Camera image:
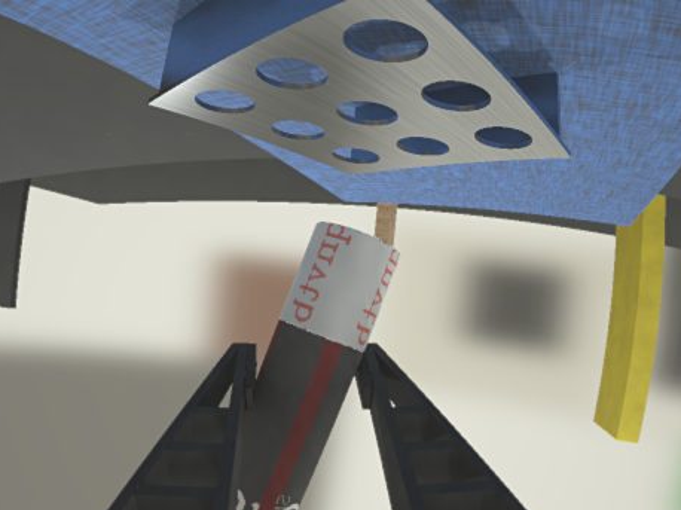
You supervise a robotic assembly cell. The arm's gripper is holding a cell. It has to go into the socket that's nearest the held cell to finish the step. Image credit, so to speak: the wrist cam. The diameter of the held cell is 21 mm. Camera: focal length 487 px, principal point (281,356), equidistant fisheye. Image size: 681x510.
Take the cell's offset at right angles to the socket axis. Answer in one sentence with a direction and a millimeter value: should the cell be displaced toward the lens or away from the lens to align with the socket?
It should be displaced 1.5 mm toward the lens.
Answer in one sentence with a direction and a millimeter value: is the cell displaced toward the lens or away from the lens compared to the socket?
It is displaced 1.5 mm away from the lens.
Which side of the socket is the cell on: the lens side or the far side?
the far side
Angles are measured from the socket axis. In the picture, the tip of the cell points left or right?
right
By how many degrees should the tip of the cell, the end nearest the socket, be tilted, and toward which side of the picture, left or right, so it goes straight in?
14° to the left
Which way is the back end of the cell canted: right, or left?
It's canted left.
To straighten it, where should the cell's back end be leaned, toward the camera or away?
It should be leaned away from the camera.
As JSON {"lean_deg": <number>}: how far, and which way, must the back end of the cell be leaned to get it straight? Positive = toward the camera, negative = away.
{"lean_deg": -2}
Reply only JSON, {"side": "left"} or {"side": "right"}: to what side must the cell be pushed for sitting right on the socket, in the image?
{"side": "right"}
